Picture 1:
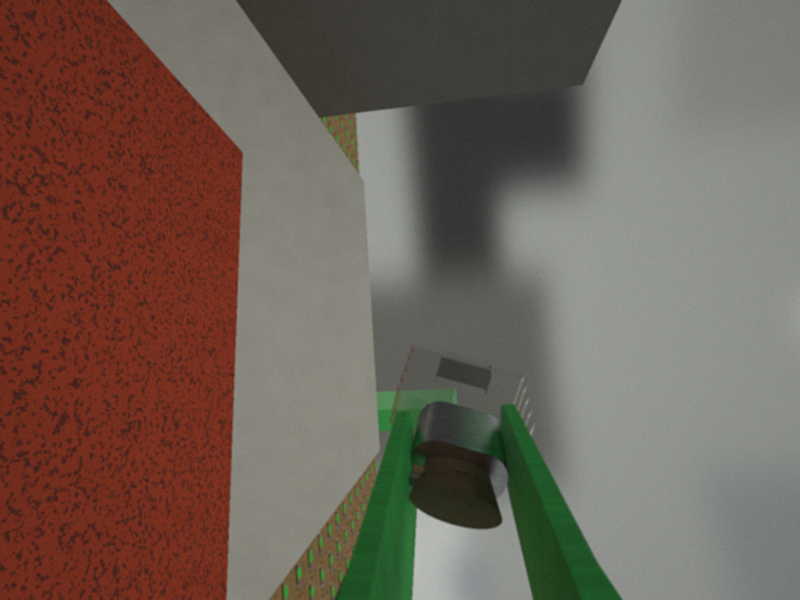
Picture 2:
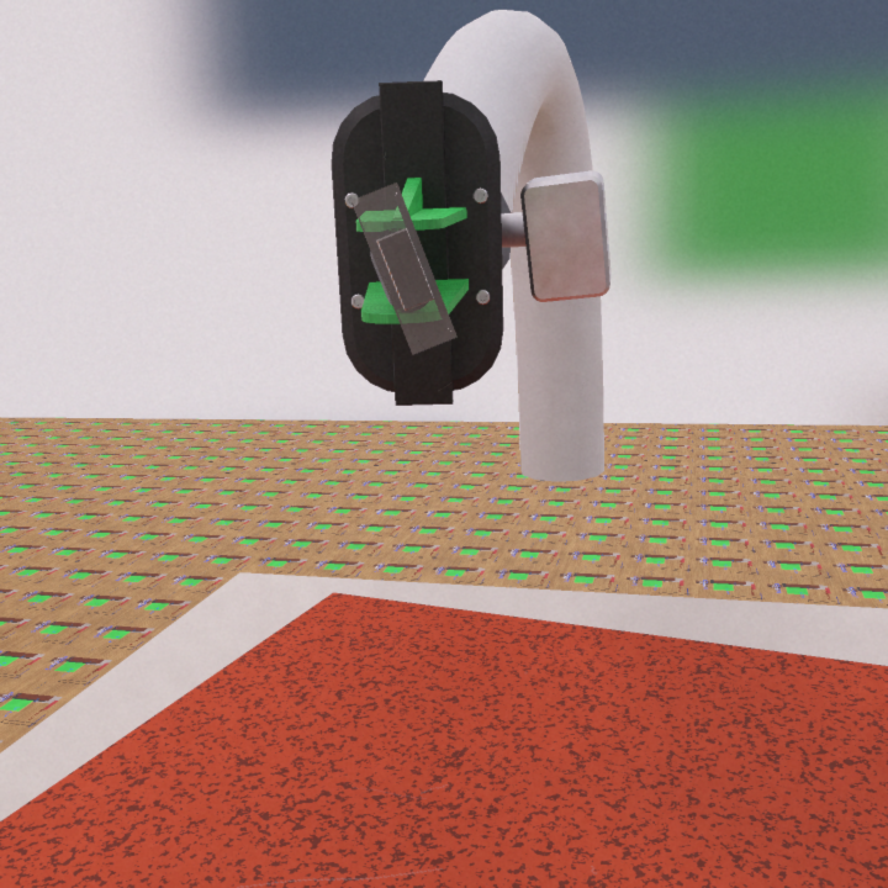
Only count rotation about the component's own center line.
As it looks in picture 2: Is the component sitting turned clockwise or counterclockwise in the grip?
Counterclockwise
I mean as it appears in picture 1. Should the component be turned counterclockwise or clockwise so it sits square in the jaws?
Counterclockwise
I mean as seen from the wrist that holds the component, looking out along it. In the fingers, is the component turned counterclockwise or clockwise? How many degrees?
Clockwise, 19.1 degrees
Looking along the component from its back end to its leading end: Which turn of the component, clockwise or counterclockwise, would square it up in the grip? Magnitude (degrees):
Counterclockwise, 19.1 degrees
